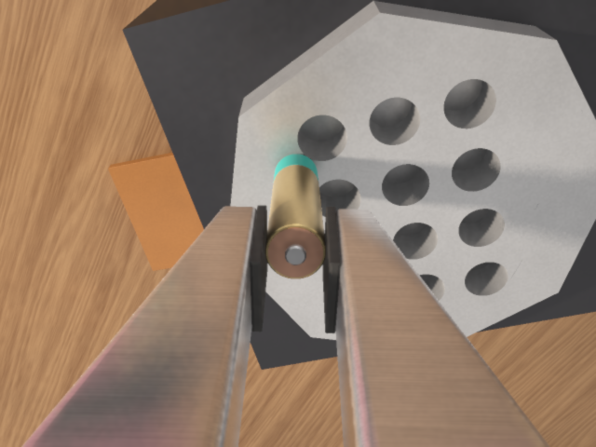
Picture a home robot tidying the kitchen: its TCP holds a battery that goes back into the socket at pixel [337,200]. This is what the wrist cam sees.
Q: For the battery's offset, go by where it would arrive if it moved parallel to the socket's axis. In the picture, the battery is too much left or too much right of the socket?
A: Too much left
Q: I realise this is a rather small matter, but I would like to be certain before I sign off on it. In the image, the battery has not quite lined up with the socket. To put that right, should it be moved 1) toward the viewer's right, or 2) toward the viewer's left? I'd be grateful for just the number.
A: 1
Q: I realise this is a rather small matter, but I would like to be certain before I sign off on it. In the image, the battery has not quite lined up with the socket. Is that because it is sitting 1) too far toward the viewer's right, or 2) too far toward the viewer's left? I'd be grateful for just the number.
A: 2
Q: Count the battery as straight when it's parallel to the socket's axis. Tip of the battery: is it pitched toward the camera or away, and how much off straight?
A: Away, 9°
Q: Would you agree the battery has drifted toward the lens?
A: Yes
